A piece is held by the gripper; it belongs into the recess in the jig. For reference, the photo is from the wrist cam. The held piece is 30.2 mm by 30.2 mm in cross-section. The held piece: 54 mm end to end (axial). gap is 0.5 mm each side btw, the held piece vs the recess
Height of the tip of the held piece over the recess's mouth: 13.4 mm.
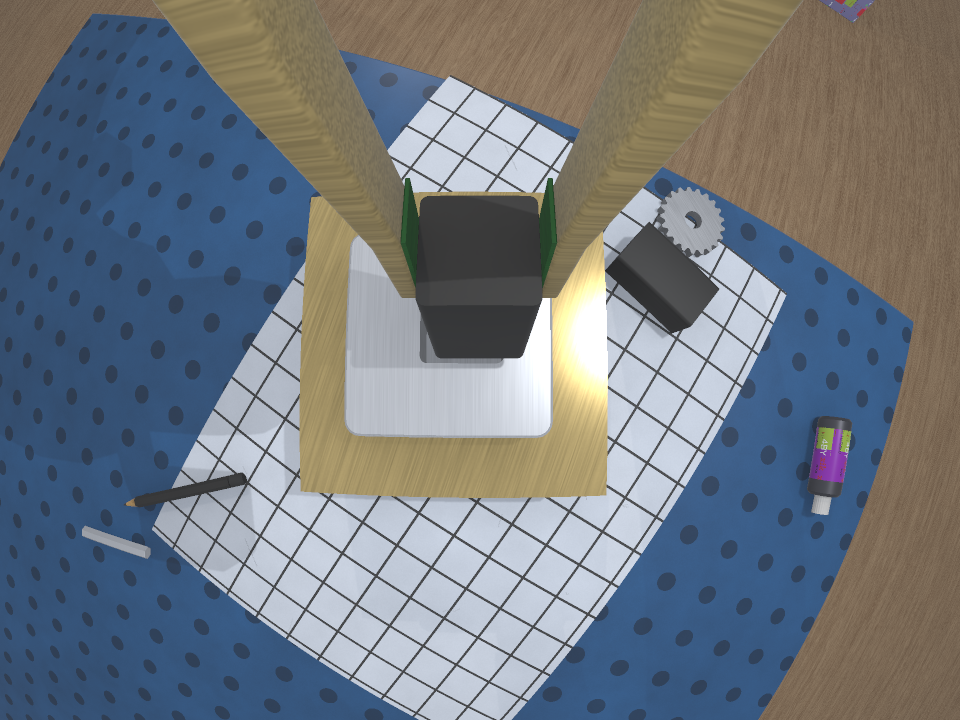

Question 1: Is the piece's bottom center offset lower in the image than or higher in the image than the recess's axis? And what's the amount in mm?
0 mm
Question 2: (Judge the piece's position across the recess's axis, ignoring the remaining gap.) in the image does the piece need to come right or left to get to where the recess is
left
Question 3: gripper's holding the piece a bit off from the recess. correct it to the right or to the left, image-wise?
to the left
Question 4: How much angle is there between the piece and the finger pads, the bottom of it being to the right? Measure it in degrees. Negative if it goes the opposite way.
0
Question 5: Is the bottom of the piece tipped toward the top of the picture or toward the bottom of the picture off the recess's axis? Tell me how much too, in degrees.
9° down
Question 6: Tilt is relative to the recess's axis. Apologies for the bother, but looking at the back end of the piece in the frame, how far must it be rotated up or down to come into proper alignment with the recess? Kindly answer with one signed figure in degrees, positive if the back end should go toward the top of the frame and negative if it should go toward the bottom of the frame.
-9°
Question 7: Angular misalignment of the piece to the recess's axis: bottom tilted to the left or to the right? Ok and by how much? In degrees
0°
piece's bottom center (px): (479, 315)
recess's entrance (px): (461, 321)
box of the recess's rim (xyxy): [419, 280, 503, 363]
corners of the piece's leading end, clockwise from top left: (436, 275), (521, 275), (523, 358), (434, 358)
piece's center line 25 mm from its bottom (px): (479, 289)
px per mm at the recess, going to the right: 2.7
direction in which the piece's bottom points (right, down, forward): [0.00, 0.23, 0.97]
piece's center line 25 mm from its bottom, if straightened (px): (479, 302)
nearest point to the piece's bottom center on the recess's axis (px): (460, 315)
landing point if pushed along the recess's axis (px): (479, 321)
